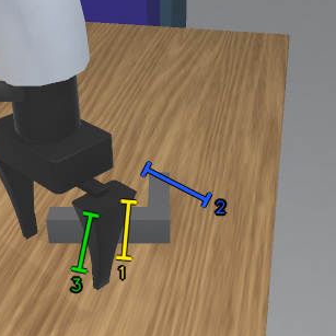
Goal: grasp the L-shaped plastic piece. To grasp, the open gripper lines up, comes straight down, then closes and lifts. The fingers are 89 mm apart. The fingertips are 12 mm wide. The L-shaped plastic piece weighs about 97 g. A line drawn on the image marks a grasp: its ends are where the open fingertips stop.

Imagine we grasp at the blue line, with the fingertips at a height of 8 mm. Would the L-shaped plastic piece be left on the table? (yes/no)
yes
